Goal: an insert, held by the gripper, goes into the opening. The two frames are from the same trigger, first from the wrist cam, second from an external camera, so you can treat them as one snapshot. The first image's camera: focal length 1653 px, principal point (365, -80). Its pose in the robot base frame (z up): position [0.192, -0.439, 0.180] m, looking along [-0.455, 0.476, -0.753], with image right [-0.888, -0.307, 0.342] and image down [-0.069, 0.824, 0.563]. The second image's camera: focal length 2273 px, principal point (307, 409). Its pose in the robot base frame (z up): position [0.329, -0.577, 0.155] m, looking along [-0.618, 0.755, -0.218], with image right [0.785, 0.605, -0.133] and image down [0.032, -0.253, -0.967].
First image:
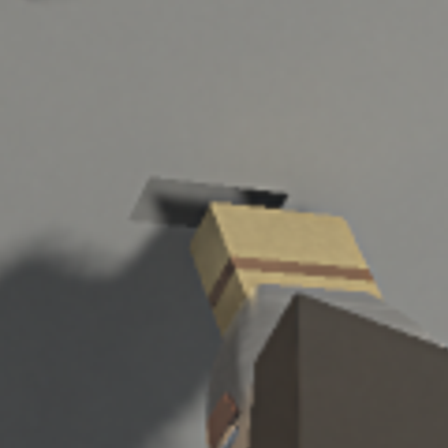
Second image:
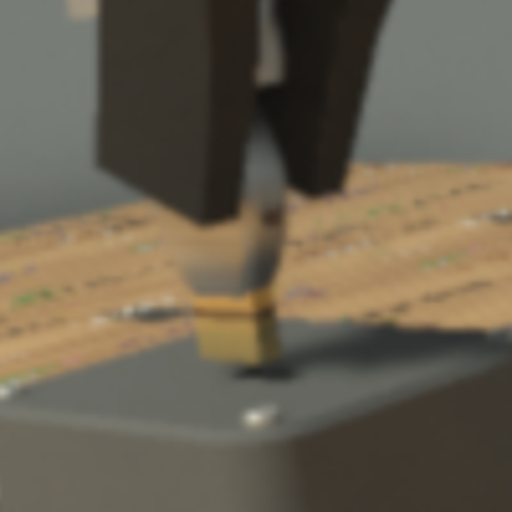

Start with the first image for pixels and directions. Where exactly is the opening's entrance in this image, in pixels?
(209, 206)

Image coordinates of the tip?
(266, 228)

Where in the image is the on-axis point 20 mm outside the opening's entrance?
(294, 423)

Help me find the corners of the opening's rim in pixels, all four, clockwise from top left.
(149, 176), (289, 193), (266, 234), (127, 220)

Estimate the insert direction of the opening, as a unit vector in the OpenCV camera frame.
[-0.34, -0.56, 0.75]

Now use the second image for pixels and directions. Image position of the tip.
(241, 357)

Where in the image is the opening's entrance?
(266, 375)

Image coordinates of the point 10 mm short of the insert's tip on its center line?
(230, 281)

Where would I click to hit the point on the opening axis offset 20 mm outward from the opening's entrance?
(244, 220)

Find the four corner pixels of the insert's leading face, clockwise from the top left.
(203, 358), (224, 352), (280, 356), (259, 363)

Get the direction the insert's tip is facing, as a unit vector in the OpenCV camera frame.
[0.13, 0.97, 0.22]

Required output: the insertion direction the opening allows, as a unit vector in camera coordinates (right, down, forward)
[0.13, 0.97, 0.22]

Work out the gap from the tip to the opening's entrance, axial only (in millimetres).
2 mm

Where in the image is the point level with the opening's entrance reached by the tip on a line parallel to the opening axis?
(244, 374)

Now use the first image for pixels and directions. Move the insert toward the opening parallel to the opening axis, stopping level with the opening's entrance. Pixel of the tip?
(257, 207)

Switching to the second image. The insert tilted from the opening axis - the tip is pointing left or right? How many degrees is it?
0 degrees

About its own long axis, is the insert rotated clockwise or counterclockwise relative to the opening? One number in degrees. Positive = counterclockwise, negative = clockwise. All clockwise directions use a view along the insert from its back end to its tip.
0

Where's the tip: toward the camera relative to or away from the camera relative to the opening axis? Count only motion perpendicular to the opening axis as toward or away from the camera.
away

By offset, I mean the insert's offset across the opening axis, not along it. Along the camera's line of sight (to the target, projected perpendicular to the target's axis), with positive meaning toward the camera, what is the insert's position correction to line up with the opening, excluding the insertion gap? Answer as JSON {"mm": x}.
{"mm": 3}

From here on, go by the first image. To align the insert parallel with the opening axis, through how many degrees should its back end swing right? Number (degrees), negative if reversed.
0
